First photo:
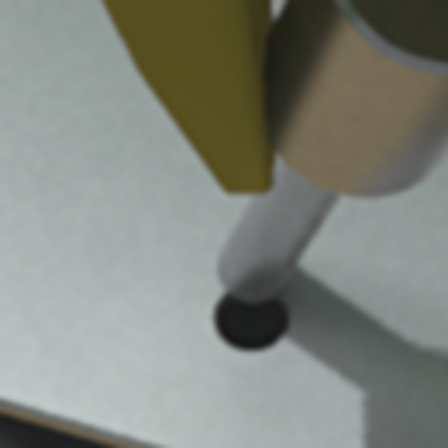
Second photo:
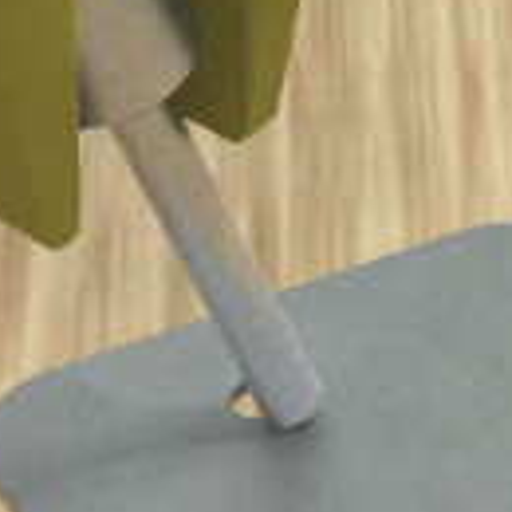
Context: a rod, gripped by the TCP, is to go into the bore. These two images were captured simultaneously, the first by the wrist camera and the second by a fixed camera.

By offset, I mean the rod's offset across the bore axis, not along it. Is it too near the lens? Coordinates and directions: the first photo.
No
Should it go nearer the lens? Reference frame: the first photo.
Yes
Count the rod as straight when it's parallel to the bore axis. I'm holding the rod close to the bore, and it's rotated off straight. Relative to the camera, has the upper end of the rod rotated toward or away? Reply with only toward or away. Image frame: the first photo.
toward
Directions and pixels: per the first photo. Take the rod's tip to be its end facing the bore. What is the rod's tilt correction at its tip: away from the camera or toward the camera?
The tip needs 12° toward the camera.
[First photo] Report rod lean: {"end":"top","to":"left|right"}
{"end":"top","to":"right"}
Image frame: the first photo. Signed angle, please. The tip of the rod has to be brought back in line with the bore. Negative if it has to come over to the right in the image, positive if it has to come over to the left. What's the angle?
-13°
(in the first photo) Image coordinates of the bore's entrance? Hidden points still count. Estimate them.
(252, 317)
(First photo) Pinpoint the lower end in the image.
(251, 268)
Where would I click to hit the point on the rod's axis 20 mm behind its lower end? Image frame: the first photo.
(310, 172)
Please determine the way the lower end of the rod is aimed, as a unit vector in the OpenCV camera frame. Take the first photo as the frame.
[-0.25, 0.17, 0.95]
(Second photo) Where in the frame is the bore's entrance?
(262, 395)
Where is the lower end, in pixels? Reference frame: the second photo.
(293, 403)
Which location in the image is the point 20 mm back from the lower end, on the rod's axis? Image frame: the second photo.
(192, 213)
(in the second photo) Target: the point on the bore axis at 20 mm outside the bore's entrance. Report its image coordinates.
(242, 183)
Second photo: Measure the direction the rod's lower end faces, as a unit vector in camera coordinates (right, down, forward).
[0.30, 0.64, 0.71]
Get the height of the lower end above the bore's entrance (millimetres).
1
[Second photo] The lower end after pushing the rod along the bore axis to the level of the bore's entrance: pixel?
(293, 413)
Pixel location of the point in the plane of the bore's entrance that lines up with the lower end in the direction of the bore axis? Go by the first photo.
(252, 274)
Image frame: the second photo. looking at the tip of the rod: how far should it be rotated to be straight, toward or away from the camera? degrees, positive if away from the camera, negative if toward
-2°
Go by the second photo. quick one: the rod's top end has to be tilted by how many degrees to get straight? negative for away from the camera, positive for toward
-2°
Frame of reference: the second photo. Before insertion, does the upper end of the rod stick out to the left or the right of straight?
left
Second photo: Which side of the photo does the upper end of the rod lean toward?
The left.
